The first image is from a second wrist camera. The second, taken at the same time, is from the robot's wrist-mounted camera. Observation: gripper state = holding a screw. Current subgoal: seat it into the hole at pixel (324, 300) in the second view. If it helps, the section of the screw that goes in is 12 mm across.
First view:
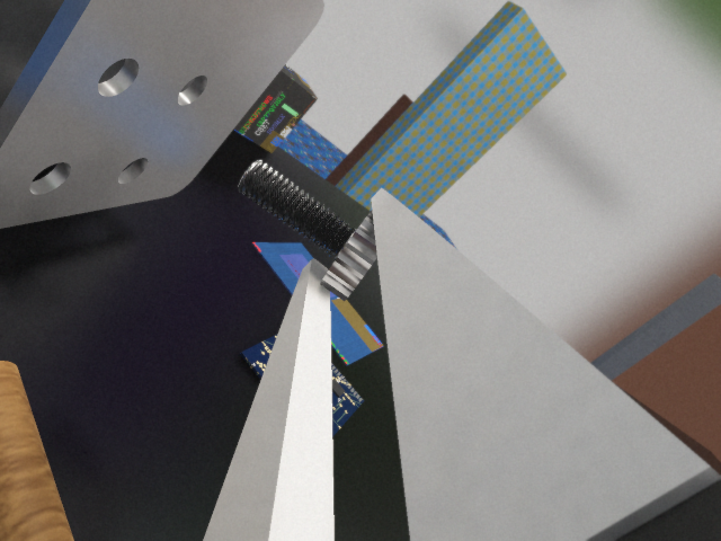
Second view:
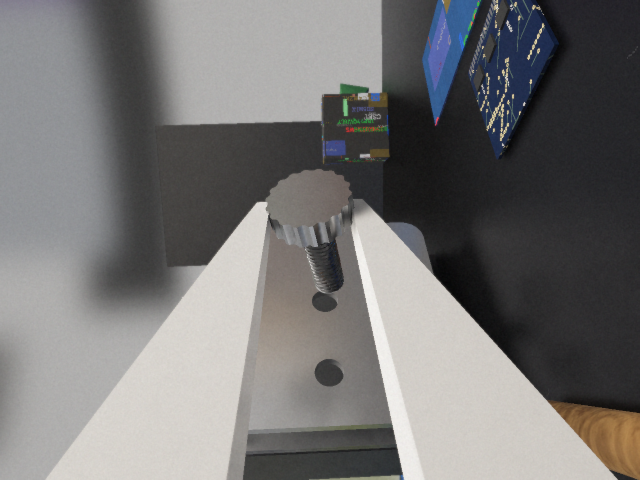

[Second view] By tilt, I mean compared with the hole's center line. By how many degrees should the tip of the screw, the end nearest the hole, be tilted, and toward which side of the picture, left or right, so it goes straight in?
9.8° to the left
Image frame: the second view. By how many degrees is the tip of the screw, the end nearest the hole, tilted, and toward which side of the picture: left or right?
9.8° to the right
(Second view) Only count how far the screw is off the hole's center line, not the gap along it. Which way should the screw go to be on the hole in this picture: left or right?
left
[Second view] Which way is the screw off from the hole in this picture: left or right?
right
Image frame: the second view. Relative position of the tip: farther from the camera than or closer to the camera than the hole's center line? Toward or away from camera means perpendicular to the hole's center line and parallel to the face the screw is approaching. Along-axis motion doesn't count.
closer
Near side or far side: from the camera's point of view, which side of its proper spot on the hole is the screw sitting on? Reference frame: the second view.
Near side
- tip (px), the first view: [249, 175]
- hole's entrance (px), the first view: [192, 90]
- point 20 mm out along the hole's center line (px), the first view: [235, 134]
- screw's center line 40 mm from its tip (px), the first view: [357, 252]
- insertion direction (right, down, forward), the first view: [-0.70, -0.71, -0.03]
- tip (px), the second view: [329, 282]
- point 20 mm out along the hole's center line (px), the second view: [325, 275]
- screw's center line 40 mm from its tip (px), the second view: [310, 208]
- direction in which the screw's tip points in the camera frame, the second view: [0.17, 0.68, 0.71]
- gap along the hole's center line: 36 mm
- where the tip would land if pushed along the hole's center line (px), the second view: [328, 329]
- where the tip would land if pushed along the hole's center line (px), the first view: [163, 88]
